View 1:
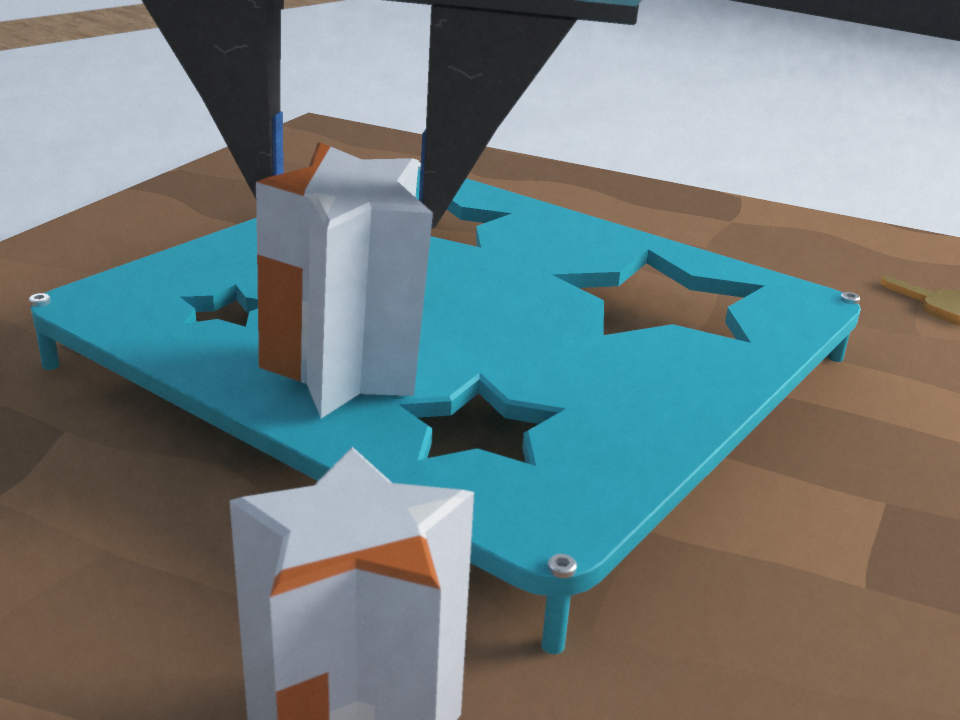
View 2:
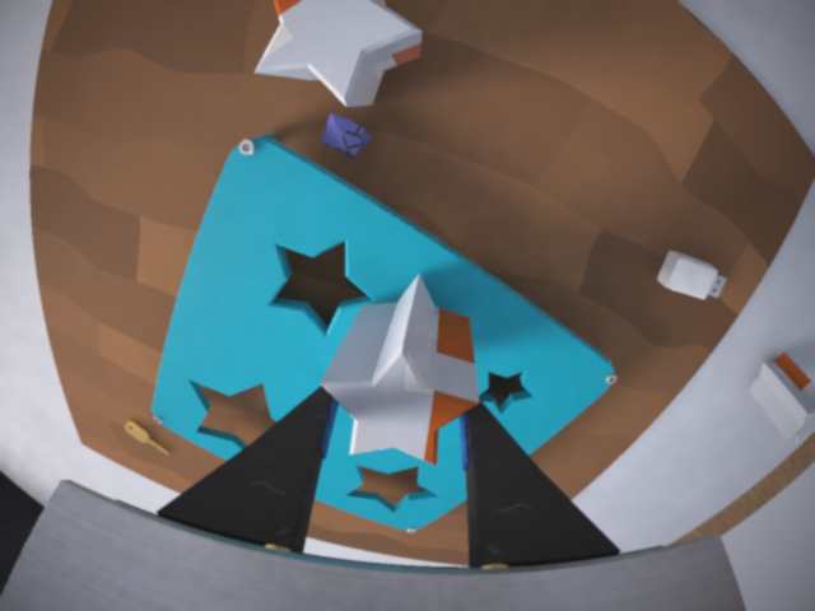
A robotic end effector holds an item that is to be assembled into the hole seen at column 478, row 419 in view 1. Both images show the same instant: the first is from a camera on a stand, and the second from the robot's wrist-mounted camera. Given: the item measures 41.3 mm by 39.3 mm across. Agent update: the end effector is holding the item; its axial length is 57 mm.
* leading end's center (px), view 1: (342, 369)
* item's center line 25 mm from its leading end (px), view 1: (345, 292)
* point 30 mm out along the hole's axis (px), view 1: (484, 313)
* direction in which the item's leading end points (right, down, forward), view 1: [-0.12, 0.79, 0.61]
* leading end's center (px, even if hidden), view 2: (414, 325)
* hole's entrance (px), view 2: (317, 287)
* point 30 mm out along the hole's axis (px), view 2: (296, 330)
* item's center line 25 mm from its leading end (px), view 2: (408, 357)
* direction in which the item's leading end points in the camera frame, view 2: [0.10, -0.37, 0.92]
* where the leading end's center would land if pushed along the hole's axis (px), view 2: (414, 322)
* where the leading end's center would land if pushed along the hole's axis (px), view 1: (342, 378)

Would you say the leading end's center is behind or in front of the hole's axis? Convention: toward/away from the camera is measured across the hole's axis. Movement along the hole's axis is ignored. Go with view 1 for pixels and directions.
behind

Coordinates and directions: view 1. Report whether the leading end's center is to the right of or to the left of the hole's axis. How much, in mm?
left, 35.5 mm

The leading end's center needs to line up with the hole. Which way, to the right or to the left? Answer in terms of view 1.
right

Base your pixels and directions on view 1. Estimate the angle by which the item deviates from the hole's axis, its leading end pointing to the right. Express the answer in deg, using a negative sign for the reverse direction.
-3.5

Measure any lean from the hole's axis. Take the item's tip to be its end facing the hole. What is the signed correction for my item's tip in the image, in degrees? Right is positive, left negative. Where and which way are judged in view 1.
3.5°

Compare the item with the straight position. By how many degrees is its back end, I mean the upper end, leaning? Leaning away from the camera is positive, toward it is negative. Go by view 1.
-8.8°
